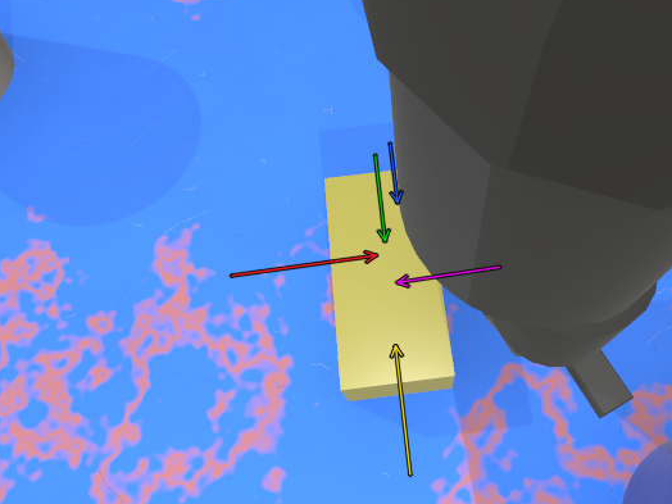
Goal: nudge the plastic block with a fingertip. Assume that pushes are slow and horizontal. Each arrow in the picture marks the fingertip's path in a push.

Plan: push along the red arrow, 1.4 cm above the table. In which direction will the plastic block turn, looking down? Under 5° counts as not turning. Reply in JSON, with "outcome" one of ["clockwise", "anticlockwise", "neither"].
{"outcome": "clockwise"}
